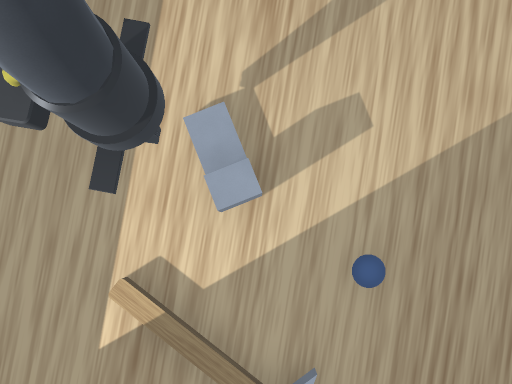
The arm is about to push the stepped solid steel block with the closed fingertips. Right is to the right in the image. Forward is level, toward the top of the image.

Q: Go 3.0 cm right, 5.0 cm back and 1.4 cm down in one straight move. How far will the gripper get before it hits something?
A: All the way
